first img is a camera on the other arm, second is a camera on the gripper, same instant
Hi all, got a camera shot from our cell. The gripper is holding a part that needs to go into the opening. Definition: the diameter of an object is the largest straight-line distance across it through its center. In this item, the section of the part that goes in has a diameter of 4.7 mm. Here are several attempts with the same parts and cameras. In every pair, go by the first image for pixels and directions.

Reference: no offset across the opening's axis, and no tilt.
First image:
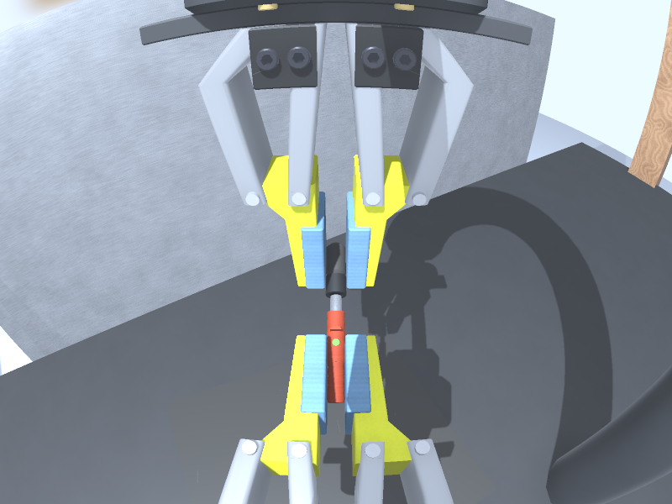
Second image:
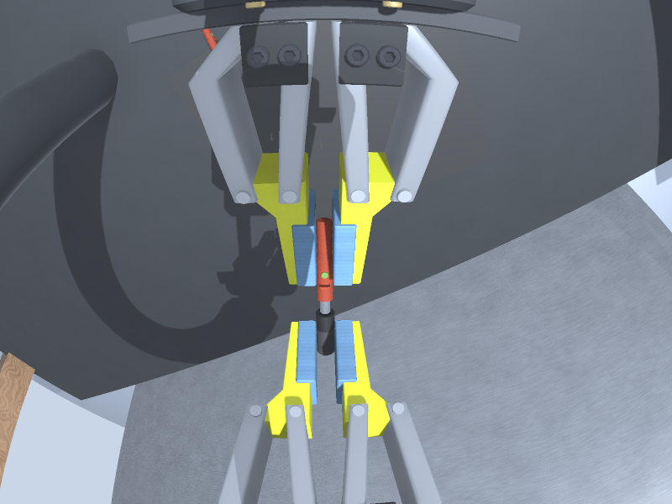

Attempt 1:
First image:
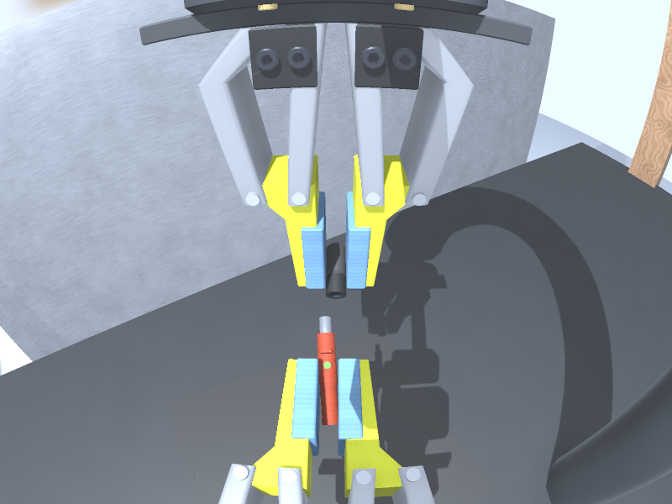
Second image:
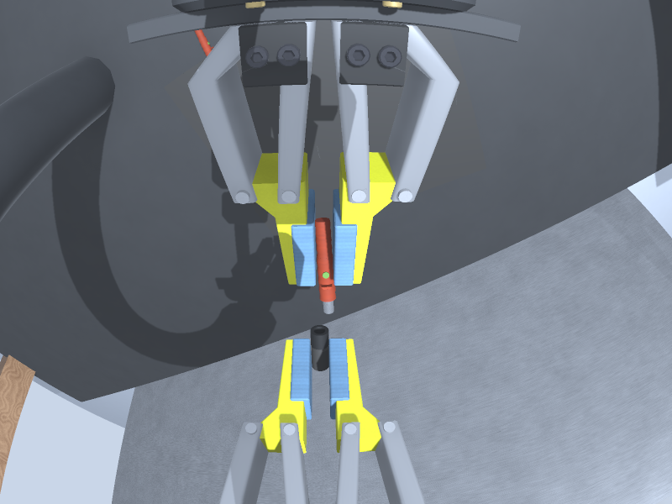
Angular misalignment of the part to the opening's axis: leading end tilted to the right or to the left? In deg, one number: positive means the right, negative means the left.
-3.3
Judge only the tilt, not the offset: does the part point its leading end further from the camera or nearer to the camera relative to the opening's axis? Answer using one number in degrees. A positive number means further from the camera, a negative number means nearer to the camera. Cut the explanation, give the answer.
-0.1
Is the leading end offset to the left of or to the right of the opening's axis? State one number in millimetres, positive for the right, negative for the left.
-4.5
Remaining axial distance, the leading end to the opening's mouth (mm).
9.3 mm
